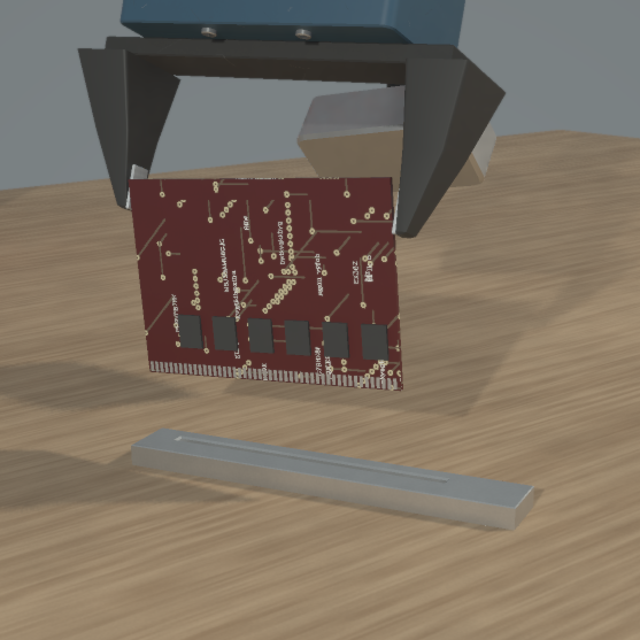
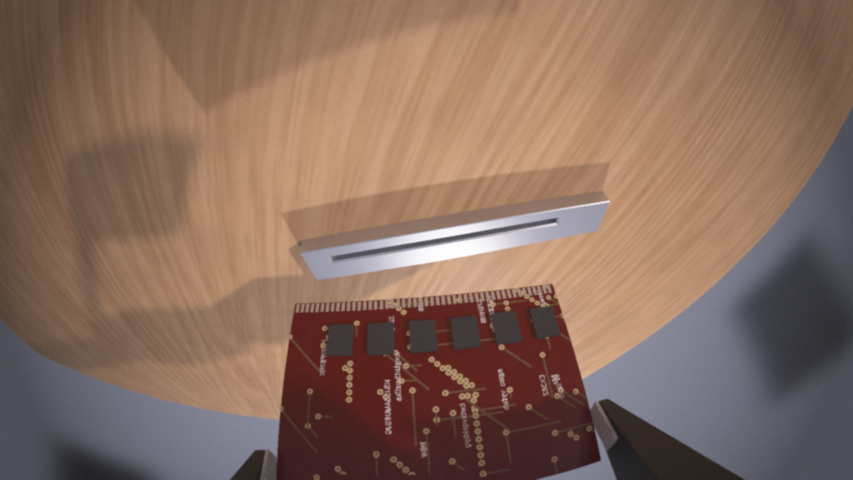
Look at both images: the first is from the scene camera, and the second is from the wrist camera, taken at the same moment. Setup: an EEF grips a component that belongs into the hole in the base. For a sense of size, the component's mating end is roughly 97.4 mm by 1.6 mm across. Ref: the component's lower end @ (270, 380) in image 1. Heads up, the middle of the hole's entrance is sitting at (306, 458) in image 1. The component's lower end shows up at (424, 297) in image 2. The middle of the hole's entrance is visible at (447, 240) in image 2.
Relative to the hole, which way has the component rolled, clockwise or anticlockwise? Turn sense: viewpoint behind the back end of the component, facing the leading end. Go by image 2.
Clockwise
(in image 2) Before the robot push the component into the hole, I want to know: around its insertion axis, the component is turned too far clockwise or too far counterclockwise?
Too far clockwise
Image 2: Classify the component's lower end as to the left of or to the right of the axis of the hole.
Left
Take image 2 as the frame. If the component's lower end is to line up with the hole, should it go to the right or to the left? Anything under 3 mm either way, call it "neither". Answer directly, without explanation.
Right
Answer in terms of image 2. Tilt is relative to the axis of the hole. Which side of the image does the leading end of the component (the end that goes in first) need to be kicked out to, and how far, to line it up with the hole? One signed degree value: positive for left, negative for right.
4°
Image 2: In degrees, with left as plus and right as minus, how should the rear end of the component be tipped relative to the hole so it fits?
-4°
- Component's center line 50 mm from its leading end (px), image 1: (257, 231)
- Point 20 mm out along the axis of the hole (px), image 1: (305, 401)
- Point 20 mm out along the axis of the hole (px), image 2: (457, 279)
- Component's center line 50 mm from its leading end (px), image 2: (435, 440)
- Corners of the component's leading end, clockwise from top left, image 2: (301, 303), (546, 284), (545, 286), (302, 305)
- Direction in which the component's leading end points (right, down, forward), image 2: [-0.07, -0.74, 0.66]
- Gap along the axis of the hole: 25.4 mm
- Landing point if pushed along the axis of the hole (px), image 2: (415, 244)
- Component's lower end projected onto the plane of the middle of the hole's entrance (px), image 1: (271, 452)
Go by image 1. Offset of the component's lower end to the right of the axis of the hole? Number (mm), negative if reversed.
-11.7
